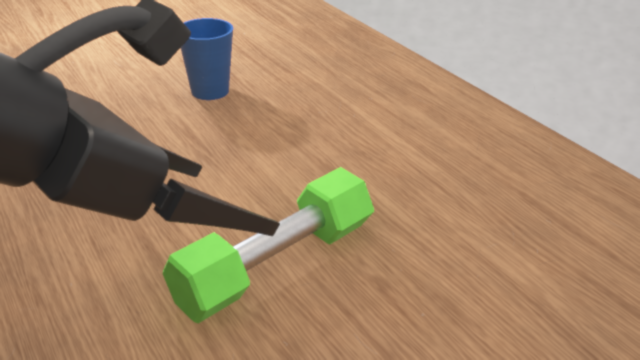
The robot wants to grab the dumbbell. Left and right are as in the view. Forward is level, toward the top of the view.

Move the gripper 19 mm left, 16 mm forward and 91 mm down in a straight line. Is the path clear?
No.
